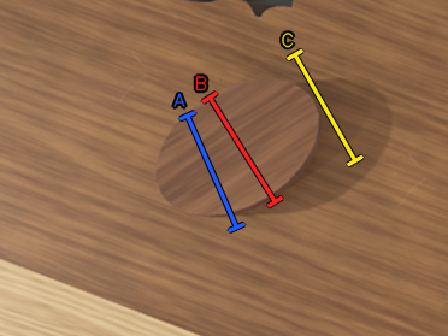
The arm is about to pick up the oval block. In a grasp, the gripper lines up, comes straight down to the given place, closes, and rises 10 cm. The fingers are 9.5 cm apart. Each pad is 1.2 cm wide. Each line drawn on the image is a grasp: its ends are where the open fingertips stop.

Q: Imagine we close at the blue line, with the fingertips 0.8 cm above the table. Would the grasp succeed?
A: Yes.
